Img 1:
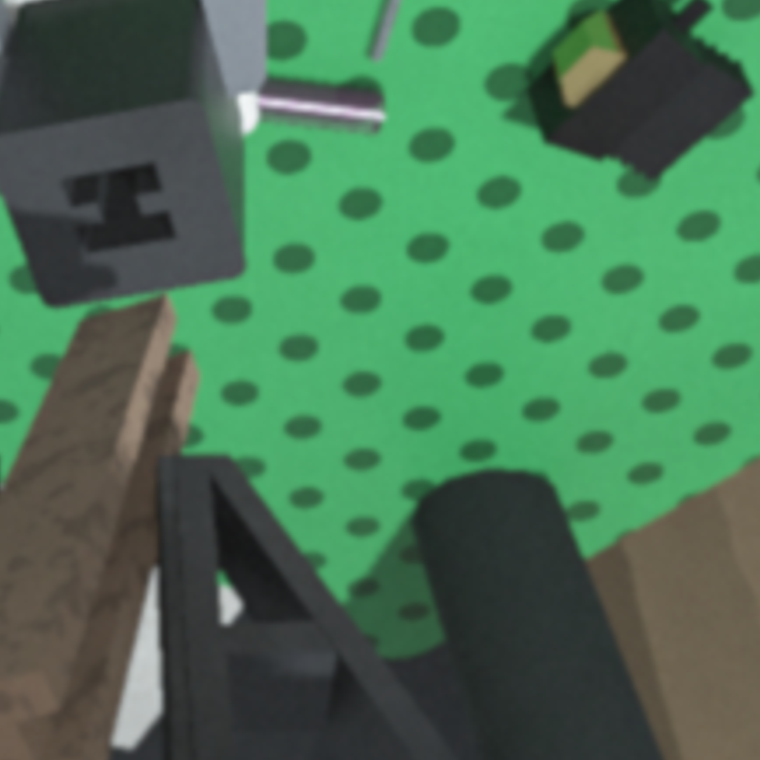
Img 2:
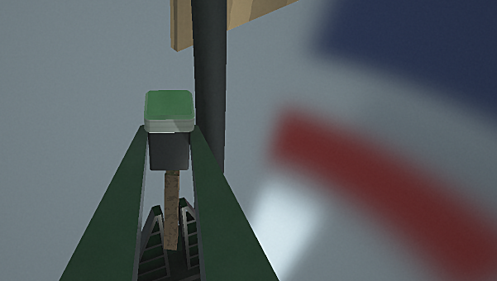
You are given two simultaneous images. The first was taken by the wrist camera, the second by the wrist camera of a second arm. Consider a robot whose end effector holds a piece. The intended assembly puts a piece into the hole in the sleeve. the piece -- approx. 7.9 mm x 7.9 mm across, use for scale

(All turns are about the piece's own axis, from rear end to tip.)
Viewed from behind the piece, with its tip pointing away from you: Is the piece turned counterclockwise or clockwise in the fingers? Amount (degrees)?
counterclockwise, 23 deg
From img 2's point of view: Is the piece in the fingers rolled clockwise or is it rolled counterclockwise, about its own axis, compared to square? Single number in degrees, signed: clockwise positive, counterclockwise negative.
+23
